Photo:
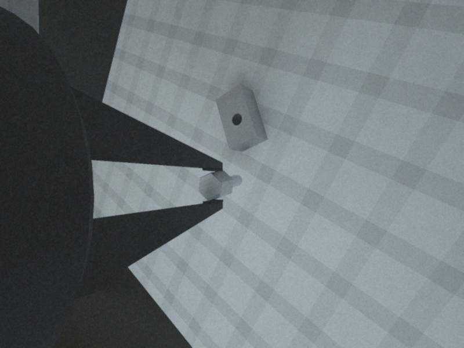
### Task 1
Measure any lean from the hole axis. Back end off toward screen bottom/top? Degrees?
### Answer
Toward screen bottom, 5°
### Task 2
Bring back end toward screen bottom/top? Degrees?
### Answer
Toward screen top, 5°
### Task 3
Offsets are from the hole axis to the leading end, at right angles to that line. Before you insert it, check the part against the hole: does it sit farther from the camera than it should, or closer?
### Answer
Closer
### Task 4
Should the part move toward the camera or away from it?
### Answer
away
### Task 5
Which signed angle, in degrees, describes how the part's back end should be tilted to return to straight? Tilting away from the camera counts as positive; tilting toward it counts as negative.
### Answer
+9°
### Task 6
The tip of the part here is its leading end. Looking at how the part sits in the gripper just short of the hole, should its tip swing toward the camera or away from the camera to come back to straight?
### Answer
Its tip should swing 9° toward the camera.
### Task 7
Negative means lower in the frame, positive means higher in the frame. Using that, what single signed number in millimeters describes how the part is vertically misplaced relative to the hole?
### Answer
-47.9 mm
